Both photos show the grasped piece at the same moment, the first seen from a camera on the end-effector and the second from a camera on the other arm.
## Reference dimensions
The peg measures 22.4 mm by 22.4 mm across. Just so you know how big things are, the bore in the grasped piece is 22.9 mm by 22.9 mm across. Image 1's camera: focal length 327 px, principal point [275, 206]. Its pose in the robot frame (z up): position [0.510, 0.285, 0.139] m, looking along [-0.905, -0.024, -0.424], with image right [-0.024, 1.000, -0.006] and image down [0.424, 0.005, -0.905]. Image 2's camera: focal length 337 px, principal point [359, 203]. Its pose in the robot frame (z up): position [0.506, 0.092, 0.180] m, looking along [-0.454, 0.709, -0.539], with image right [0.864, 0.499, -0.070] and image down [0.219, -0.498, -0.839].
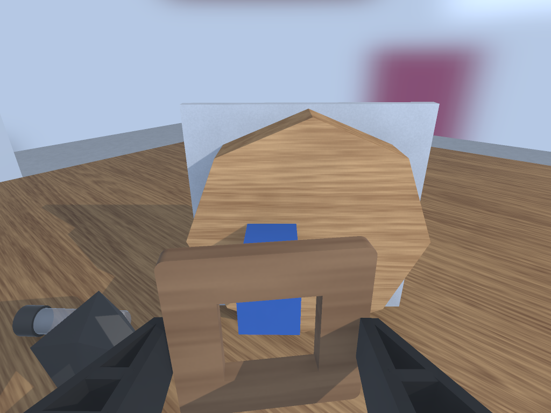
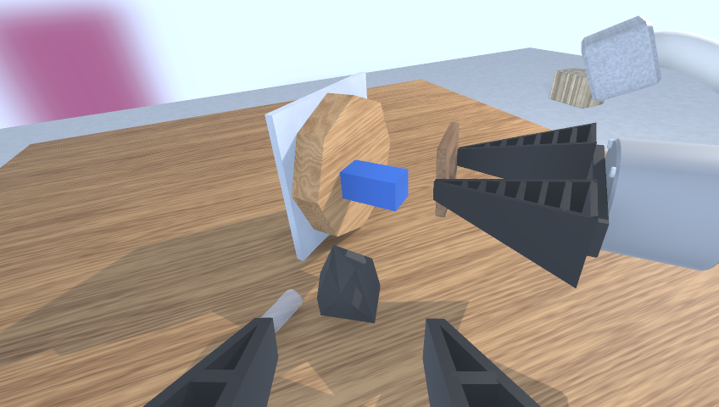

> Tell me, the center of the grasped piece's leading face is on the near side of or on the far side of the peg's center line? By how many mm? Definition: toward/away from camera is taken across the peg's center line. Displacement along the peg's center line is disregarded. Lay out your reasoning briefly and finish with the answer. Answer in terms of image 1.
Image 1: leading end at [269, 323], peg at [268, 311]
Image 2: leading end at [443, 168], peg at [402, 190]
Let g be the gap along the axis, d the offset away from image 1's camera, and s the offset to the right in image 1
s ≈ 0.3 mm
In image 1 it looks 2.9 mm out along the axis: 0.68 g + 0.73 d = 2.9
In image 2 it looks -19.1 mm across the axis (down is positive): 0.87 d - 0.5 s = -19.1
Solving: g = 27.6 mm, d = -21.8 mm
So: Near side, 21.8 mm
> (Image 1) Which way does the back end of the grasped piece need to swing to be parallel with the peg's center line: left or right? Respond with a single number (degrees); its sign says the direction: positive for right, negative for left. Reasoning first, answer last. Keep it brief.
Leading end at [269, 323]
10 mm back along its center line: [273, 356]
If it were straight, that would be at [267, 358]
The difference has a component of 5.7 px right
At about 4.63 px/mm, that's 5.7 / 4.63 = 1.2 mm
Its back end leans asin(1.2 / 10) = 7° that way, so its leading end points left
So: -7
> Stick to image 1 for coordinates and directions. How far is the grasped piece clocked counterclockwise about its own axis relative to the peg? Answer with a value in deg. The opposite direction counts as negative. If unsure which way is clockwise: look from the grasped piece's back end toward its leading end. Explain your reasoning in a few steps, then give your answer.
Across its leading end, its midline runs from [173, 332] to [359, 315]
Matched to the peg, that would run from [173, 331] to [359, 315]
So it's rolled about 0°
So: 0
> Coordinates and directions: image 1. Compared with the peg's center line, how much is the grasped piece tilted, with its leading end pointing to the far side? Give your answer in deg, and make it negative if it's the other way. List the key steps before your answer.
If it were straight, the grasped piece would be seen about 45° from end-on
It's seen about 43° from end-on
Its back end leans 45 - 43 = 2° to the near side, so its leading end points to the far side
So: 2
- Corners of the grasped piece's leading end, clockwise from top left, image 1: [158, 248], [369, 234], [352, 380], [184, 398]
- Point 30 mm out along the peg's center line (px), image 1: [264, 391]
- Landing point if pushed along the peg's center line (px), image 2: [402, 161]
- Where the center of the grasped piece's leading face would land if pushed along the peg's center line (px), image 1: [272, 258]
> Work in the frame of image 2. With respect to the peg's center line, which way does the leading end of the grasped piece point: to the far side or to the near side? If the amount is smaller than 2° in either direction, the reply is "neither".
Near side
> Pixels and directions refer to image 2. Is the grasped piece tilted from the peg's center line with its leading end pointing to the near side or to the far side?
Near side
